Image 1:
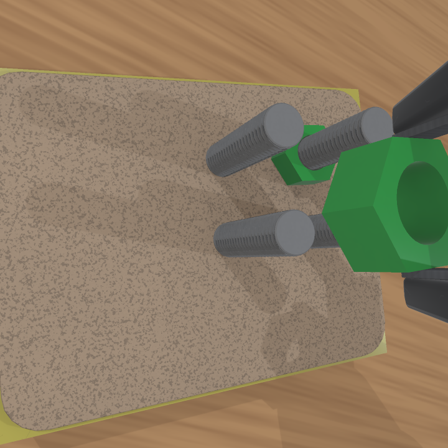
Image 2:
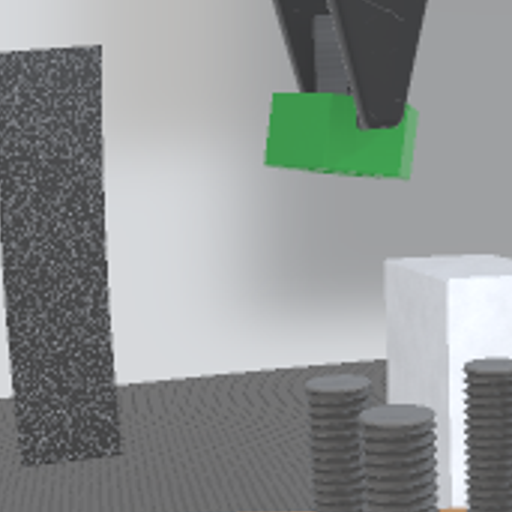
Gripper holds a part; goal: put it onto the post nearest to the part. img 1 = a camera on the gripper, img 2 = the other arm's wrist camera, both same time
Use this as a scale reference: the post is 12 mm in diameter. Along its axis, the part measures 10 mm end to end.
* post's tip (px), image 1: (295, 232)
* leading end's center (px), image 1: (369, 210)
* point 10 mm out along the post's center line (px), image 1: (319, 229)
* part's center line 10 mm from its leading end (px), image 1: (423, 202)
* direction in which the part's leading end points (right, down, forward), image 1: [-0.50, 0.08, 0.86]
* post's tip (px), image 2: (396, 412)
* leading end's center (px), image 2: (338, 173)
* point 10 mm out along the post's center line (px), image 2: (394, 345)
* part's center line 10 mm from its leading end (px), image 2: (347, 103)
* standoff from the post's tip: 35.3 mm
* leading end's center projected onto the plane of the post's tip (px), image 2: (345, 415)
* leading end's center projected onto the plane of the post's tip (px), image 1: (269, 225)

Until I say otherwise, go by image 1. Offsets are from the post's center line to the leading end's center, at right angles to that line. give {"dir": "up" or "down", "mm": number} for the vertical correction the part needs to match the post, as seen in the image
{"dir": "down", "mm": 2.5}

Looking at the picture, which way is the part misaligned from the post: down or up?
Up

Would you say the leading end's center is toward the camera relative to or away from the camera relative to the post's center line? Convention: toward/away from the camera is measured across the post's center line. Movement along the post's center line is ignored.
toward

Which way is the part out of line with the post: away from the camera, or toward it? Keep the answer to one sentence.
It is out of line toward the camera.

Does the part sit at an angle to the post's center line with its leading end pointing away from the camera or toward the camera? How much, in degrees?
toward, 8 degrees

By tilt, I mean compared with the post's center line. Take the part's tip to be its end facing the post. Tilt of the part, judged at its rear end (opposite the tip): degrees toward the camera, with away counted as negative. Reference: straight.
-8°

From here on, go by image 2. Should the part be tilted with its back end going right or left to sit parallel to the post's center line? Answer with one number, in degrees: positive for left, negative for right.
7

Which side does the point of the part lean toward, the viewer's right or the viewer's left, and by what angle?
The viewer's left, 7°

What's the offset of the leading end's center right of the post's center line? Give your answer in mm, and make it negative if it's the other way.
-7.6
